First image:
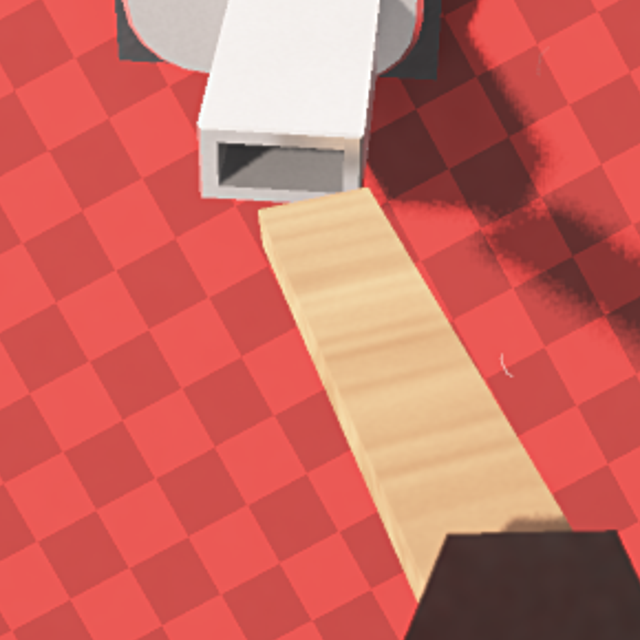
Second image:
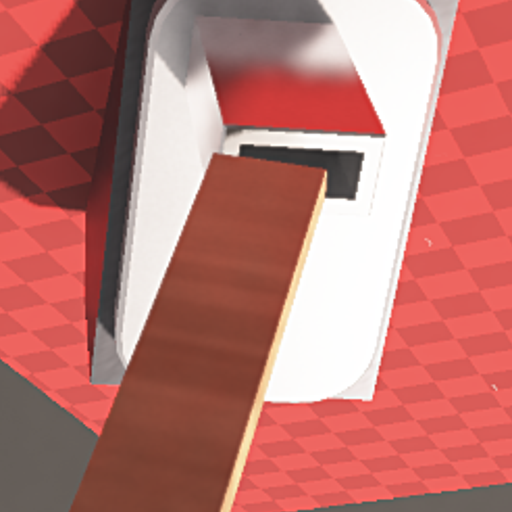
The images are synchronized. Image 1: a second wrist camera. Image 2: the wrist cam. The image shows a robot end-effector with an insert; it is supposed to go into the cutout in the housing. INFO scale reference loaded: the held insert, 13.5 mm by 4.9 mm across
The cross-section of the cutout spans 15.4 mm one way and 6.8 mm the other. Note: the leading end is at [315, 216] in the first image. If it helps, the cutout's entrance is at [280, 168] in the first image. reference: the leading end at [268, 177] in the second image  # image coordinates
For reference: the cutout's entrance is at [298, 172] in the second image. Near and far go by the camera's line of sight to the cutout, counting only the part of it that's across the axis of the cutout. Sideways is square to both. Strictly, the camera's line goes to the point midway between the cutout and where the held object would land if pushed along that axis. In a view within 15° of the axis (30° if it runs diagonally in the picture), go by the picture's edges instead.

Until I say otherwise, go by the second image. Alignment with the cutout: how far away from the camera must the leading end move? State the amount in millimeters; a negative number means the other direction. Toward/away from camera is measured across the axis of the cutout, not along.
4.0
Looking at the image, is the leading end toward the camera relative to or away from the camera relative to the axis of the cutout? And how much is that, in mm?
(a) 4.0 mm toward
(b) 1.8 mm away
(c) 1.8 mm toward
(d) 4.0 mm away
a
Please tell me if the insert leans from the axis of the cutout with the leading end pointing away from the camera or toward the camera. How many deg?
Toward, 5°
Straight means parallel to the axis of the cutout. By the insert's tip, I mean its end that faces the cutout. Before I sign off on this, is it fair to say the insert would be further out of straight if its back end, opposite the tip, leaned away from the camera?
Yes
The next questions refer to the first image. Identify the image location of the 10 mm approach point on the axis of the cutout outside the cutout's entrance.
[271, 220]
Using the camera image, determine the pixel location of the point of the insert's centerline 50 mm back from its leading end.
[435, 450]
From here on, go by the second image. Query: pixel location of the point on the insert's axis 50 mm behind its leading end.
[158, 490]
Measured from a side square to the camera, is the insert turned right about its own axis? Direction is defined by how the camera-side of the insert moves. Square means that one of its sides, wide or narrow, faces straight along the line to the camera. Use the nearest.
No
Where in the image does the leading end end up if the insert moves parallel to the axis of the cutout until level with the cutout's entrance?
[261, 154]
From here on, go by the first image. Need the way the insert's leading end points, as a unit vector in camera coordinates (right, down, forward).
[-0.30, -0.38, 0.87]
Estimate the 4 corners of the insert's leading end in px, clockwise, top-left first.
[257, 209], [367, 186], [371, 222], [262, 245]
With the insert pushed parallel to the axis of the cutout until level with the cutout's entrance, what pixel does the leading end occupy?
[320, 184]
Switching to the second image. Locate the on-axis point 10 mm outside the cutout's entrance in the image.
[311, 211]
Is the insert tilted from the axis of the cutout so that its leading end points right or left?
Right
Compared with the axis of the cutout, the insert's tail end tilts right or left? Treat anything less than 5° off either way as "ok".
Left
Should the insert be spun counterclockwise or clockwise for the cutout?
Clockwise
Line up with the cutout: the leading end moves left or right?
Right
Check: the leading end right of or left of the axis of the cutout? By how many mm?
Left, 3.6 mm
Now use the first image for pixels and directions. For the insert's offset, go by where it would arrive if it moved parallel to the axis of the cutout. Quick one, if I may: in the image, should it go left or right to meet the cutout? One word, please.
left
